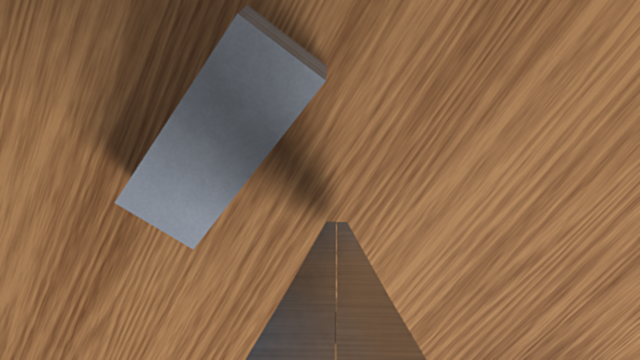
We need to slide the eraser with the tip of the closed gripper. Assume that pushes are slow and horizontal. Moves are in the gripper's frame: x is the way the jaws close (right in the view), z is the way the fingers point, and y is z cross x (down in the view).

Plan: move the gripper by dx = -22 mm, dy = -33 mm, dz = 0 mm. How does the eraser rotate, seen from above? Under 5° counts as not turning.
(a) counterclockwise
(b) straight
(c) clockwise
a

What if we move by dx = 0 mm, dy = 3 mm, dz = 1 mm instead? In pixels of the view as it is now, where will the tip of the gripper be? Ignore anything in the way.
(336, 241)

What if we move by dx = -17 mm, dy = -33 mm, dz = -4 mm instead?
(264, 128)
